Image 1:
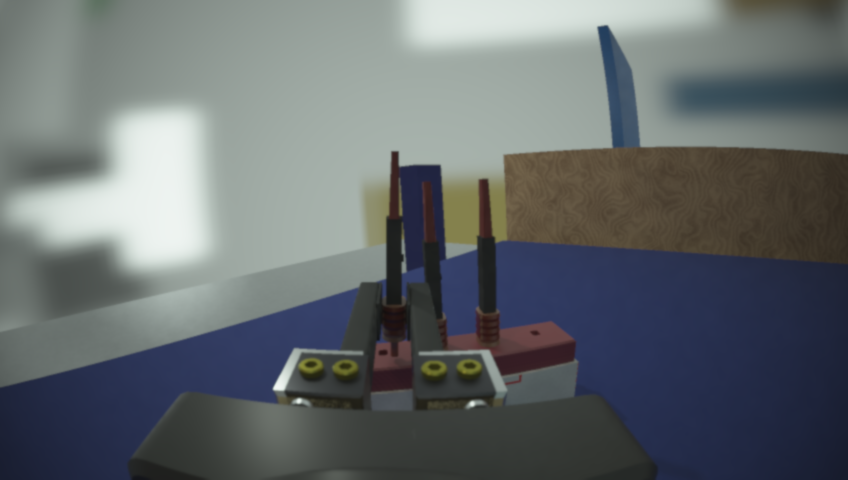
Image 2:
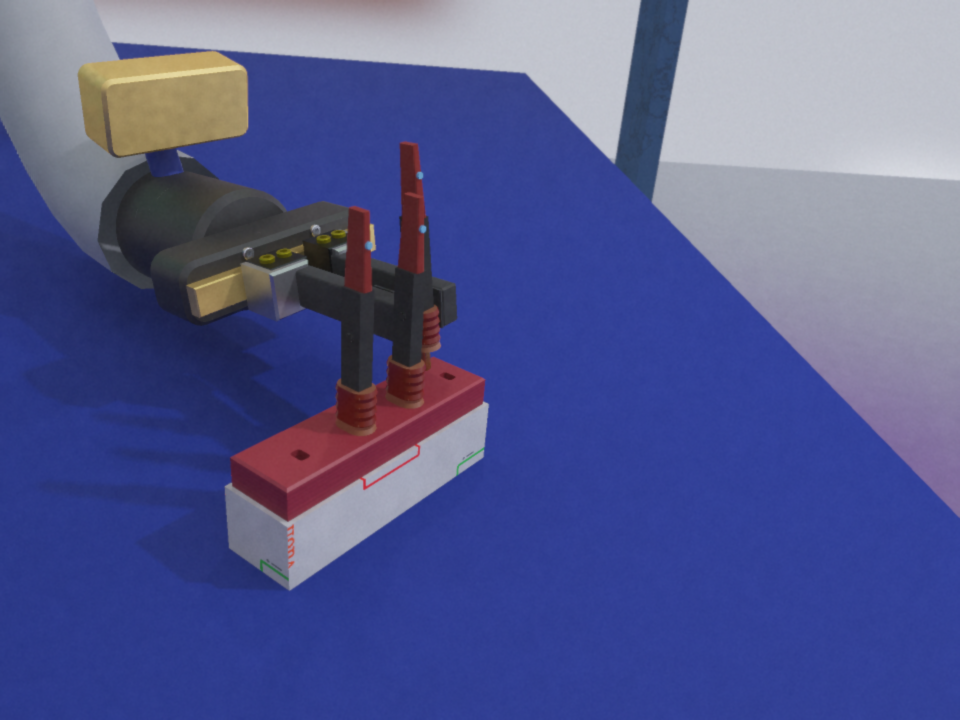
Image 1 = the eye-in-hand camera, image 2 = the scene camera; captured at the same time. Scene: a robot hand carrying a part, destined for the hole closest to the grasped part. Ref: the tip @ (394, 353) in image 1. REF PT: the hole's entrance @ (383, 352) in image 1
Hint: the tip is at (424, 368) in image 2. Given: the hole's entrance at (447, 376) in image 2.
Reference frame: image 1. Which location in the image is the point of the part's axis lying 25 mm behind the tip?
(394, 300)
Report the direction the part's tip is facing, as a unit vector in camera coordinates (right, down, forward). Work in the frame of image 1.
[-0.02, 0.97, 0.22]
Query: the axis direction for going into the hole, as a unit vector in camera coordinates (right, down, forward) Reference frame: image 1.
[0.06, 0.99, 0.15]
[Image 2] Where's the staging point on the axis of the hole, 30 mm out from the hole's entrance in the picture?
(452, 302)
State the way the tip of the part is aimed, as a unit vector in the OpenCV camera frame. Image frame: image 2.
[0.03, 0.89, 0.46]
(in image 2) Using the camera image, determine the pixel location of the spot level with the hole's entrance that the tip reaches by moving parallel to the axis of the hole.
(423, 374)
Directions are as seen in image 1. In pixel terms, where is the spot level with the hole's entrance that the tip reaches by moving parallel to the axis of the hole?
(395, 359)
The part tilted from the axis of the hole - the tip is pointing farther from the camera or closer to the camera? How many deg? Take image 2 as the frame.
1° farther
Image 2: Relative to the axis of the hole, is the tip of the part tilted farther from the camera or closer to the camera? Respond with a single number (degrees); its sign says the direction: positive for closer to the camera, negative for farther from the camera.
-1
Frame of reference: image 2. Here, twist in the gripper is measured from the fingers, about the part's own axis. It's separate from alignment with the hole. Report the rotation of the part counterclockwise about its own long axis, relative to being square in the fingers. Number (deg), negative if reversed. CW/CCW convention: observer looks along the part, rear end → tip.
0
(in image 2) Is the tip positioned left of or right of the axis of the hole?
Left
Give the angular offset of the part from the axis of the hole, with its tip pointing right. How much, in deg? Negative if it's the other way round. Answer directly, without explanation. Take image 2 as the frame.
+6
